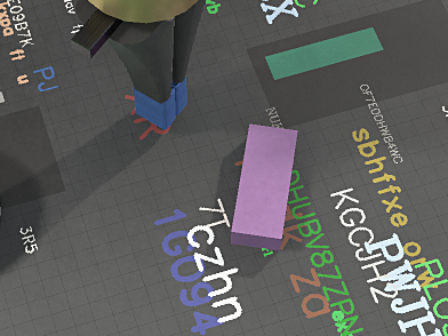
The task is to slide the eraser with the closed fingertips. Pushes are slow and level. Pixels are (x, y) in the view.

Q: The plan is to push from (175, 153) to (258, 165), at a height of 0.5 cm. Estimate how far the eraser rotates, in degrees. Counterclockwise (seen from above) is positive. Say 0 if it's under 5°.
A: -28
